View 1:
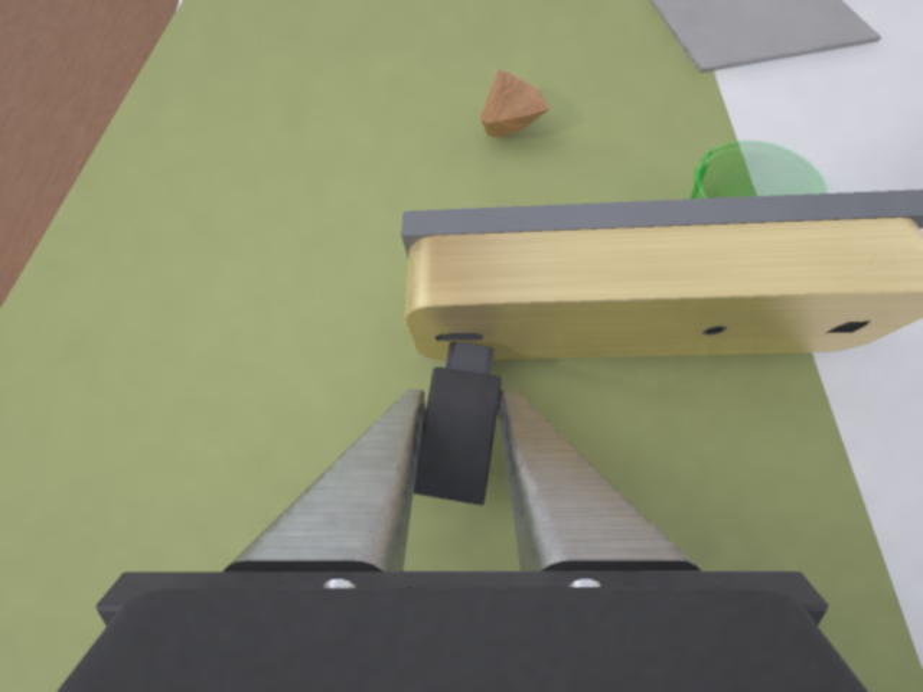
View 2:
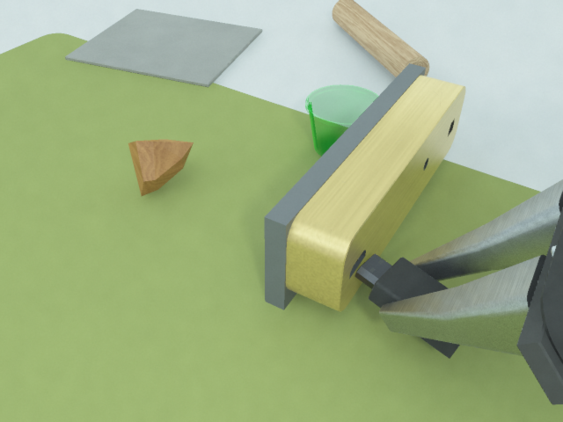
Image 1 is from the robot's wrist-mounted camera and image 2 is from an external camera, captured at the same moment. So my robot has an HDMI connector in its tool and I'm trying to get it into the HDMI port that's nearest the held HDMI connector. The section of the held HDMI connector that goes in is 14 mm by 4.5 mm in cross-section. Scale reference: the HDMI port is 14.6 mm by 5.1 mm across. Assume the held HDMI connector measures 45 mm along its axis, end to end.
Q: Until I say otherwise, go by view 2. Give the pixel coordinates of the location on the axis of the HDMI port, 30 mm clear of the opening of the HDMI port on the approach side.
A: [434, 293]
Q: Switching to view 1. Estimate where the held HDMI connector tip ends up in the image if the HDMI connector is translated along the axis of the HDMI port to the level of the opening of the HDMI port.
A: [472, 340]
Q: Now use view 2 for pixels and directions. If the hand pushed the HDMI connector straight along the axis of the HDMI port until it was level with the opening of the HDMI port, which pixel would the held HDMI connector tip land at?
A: [361, 261]
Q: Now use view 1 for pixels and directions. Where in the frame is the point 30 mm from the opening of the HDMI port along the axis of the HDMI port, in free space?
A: [458, 435]
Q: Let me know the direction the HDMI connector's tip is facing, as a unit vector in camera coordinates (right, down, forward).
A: [0.16, -0.96, 0.23]
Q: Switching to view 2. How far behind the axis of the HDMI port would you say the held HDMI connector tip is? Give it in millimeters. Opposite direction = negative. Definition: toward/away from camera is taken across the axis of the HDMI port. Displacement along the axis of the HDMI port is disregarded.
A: +4.7
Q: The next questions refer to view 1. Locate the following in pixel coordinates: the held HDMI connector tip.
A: [472, 345]
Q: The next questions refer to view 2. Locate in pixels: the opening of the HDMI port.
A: [358, 262]
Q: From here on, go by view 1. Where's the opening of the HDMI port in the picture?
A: [458, 336]
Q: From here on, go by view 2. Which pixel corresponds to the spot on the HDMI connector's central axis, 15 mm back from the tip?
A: [398, 286]
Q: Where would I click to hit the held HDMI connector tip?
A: [365, 263]
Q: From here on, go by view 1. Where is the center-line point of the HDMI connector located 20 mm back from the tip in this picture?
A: [461, 410]
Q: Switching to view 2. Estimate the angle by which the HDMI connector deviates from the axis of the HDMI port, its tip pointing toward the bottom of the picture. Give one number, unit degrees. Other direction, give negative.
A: -14
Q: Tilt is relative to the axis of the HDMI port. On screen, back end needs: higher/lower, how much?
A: Higher, 14°
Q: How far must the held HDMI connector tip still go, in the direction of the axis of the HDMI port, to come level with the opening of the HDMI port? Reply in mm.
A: 1.8 mm
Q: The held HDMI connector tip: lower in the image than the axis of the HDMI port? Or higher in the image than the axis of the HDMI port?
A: Higher
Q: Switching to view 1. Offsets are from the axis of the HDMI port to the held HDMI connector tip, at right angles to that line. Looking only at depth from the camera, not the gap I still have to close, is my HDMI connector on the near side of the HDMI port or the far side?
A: It's on the far side.
